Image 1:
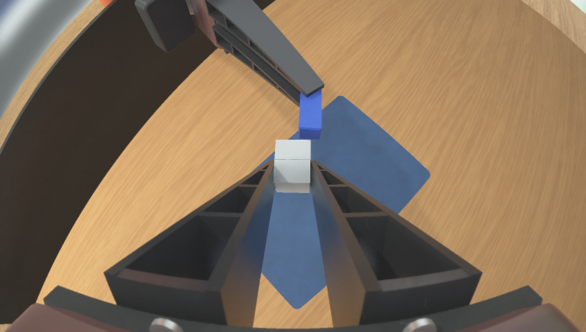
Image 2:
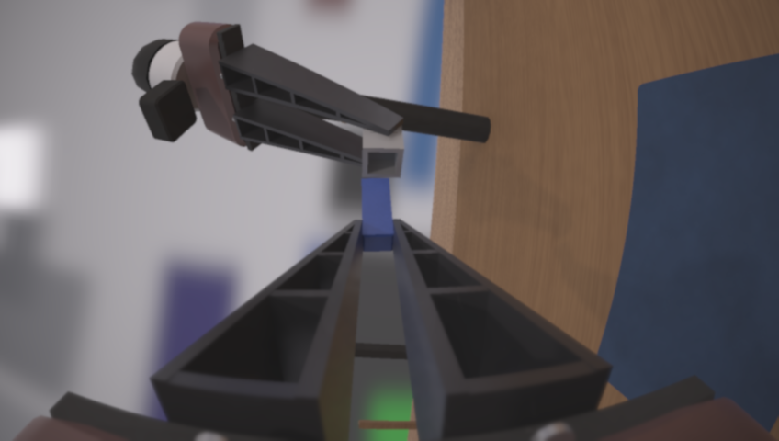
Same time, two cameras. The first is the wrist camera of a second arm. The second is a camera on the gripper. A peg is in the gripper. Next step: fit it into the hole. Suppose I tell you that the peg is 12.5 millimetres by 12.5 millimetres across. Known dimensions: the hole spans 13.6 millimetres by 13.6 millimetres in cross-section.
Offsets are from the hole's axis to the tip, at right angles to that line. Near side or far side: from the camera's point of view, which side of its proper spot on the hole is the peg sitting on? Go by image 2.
Far side
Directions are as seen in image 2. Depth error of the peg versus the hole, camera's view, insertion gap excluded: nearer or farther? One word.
farther
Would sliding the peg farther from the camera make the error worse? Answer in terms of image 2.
Yes
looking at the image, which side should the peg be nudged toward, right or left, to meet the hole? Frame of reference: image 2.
right
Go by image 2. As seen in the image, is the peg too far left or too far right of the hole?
Too far left
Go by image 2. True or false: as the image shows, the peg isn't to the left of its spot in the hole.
False
